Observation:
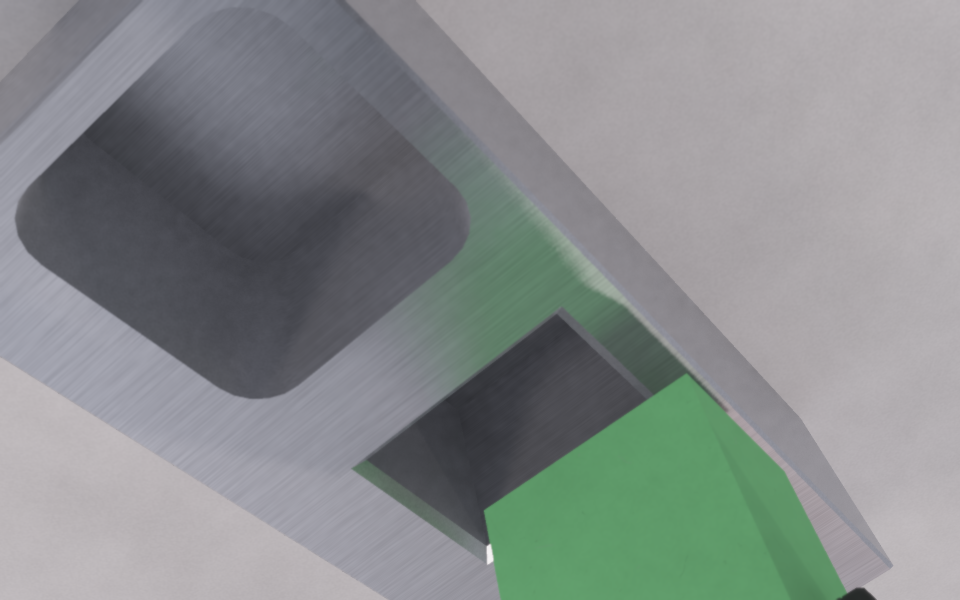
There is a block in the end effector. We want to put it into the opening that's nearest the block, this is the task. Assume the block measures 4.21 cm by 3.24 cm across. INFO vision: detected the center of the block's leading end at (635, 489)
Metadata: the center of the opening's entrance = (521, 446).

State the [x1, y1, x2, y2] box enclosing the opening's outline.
[367, 320, 670, 554]

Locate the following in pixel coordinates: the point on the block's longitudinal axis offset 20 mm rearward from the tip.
(668, 583)

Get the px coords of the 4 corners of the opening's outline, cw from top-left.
(367, 467), (559, 320), (670, 426), (488, 554)

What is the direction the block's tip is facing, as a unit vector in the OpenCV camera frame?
[-0.14, -0.59, 0.80]

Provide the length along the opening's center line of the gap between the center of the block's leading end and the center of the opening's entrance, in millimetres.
10.4 mm

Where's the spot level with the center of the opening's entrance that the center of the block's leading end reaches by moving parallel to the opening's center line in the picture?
(619, 448)

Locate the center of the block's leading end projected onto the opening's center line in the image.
(532, 487)

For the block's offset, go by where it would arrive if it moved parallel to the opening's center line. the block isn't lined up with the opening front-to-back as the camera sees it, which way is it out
back, away from the camera

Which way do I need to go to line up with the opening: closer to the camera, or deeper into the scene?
Closer to the camera.

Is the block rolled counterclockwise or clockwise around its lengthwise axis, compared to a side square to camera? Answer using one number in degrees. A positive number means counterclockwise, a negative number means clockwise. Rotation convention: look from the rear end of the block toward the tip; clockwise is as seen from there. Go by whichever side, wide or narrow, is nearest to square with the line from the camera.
22

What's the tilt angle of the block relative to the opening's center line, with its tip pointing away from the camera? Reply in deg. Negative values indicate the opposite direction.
-2

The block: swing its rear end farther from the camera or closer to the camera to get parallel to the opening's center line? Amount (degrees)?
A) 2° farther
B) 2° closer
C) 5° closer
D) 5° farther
B

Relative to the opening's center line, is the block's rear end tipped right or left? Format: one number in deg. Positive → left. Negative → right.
2

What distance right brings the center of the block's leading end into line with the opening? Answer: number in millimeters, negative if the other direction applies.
-16.6

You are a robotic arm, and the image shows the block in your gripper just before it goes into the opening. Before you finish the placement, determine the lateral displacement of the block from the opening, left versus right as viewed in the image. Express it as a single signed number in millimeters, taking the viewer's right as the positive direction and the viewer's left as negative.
+16.6 mm

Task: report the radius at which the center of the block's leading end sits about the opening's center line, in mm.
18.5 mm
